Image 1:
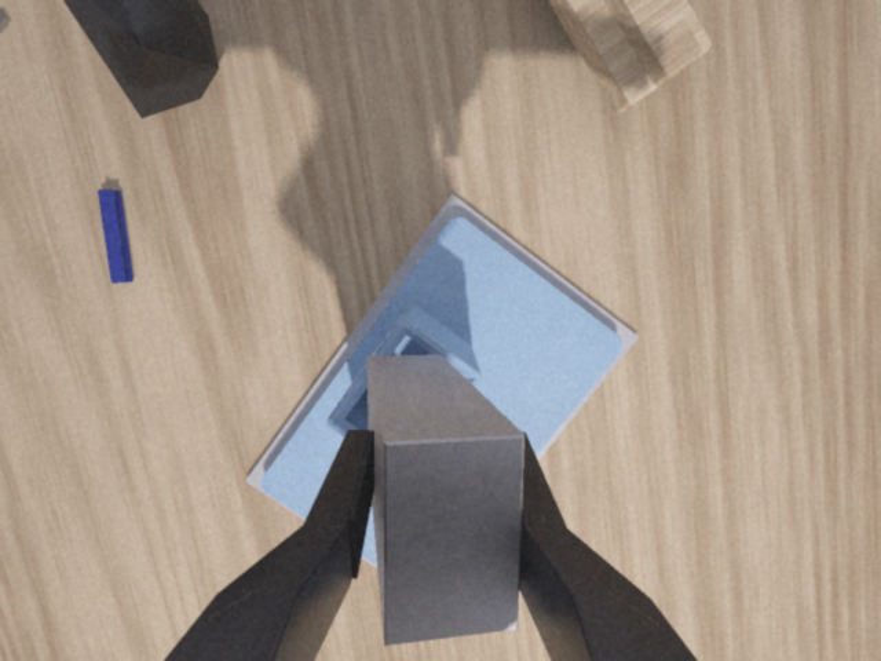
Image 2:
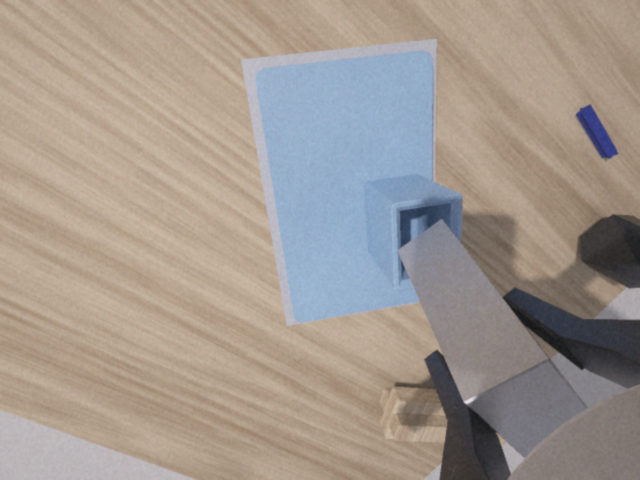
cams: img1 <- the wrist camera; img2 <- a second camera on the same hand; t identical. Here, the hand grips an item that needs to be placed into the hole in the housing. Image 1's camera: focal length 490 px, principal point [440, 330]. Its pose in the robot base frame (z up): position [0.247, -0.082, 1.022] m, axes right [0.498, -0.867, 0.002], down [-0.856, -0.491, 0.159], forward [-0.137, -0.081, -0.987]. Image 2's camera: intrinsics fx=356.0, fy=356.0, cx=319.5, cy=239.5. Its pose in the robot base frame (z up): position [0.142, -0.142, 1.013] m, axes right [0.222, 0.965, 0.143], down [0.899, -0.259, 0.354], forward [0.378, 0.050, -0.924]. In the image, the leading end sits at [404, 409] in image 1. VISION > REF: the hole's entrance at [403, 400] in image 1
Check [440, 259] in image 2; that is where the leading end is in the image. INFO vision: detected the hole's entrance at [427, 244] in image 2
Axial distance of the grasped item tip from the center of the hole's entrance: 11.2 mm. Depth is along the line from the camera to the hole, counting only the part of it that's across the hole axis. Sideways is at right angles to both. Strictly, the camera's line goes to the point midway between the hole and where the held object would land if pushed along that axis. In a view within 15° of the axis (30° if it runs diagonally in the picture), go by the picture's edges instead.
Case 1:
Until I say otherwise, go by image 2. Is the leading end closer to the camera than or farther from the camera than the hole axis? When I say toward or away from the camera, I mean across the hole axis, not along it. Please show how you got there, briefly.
Image 2: leading end at [440, 259], hole at [427, 244]
Image 1: leading end at [404, 409], hole at [403, 400]
Let g be the gap along the axis, d the offset away from image 2's camera, and s the offset downward in image 2
s ≈ 1.1 mm
In image 2 it looks 7.0 mm out along the axis: 0.54 g + 0.84 d - 0.01 s = 7.0
In image 1 it looks 2.1 mm out along the axis: 0.31 g - 0.9 d - 0.32 s = 2.1
Solving: g = 11.2 mm, d = 1.1 mm
Answer: farther
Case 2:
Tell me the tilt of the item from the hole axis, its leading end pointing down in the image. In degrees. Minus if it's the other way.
-10
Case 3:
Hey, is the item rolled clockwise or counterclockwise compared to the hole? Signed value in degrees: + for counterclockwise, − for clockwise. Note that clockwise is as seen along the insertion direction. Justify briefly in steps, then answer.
Across its leading end, its midline runs from [418, 273] to [462, 244]
Matched to the hole, that would run from [414, 262] to [465, 256]
So it's rolled about 36° counterclockwise
Answer: 36
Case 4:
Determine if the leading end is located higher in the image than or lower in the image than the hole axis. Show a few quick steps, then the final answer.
Leading end at [440, 259], hole at [427, 244]
Gap along the axis ≈ 11.2 mm
Pushed straight in, it lands at [427, 248]
Its miss has a component of 2.8 px down in the image
Scale that way ≈ 2.55 px/mm
Offset = 2.8 / 2.55 = 1.1 mm
Answer: lower
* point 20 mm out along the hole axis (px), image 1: [398, 425]
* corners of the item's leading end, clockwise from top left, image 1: [367, 355], [441, 354], [439, 460], [368, 464]
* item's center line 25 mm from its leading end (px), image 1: [417, 443]
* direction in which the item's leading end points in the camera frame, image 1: [-0.18, -0.12, 0.98]
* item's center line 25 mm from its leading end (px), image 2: [466, 302]
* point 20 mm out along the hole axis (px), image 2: [452, 265]
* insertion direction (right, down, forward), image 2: [-0.14, -0.35, 0.92]
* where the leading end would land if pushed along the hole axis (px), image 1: [407, 396]
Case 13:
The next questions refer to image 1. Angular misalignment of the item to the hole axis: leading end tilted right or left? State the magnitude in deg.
9° left
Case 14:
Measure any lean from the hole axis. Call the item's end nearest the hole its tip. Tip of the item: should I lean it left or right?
Right.
